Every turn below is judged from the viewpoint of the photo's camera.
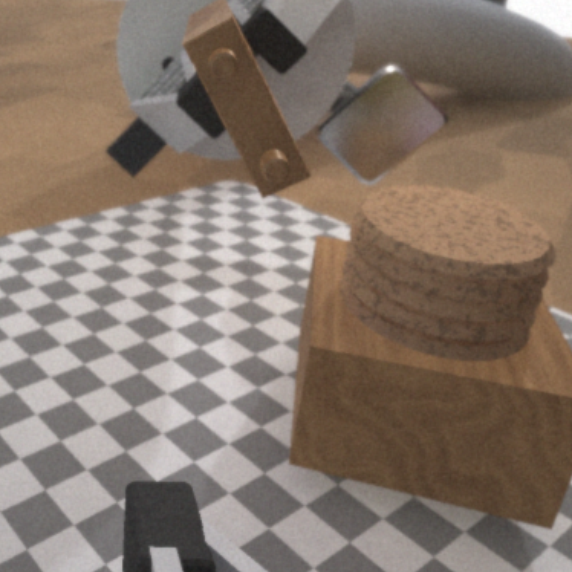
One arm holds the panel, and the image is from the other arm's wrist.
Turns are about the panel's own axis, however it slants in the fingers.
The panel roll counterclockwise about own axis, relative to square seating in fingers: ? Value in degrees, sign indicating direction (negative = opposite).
-18
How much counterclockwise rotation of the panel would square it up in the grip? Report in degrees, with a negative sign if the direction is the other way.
18
